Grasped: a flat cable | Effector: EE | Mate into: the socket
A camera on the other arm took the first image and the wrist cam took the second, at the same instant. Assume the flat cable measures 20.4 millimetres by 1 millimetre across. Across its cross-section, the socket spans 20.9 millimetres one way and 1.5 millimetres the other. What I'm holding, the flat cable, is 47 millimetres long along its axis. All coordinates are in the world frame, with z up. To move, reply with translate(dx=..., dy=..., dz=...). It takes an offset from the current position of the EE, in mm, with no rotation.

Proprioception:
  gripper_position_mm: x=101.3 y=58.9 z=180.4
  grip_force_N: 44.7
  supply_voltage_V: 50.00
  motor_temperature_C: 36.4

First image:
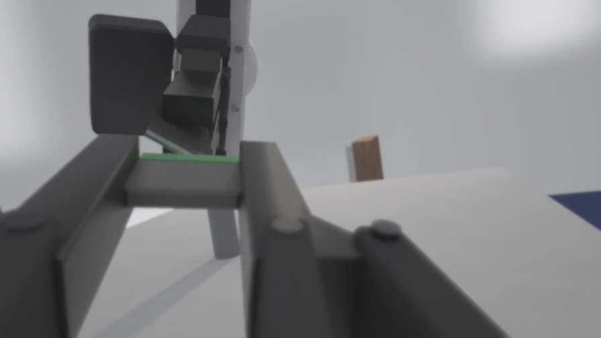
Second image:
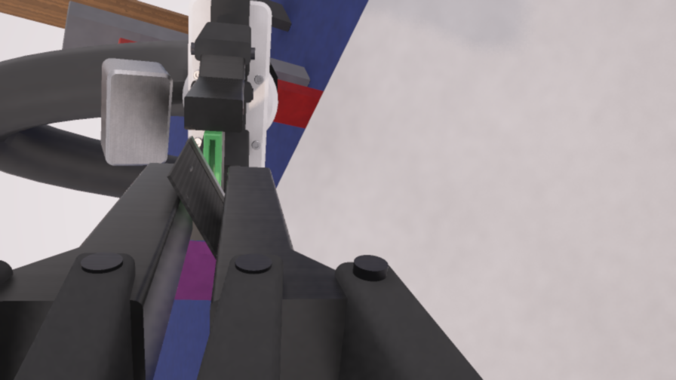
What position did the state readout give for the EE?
x=101.3 y=58.9 z=180.4
